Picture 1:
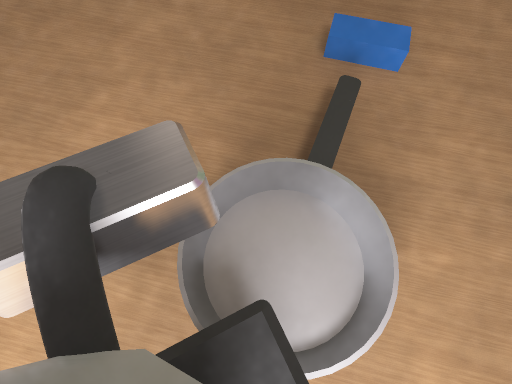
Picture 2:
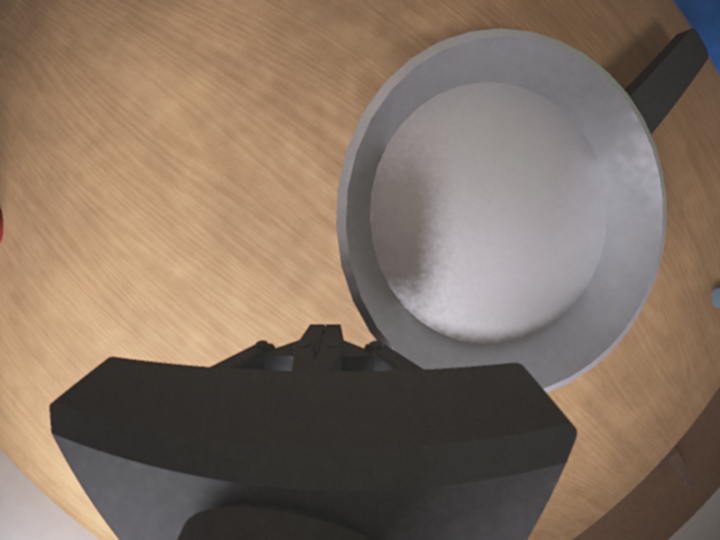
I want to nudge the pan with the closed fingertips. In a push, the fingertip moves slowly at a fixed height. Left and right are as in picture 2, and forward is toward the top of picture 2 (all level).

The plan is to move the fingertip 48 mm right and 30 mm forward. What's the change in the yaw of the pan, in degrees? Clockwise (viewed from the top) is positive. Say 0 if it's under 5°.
0
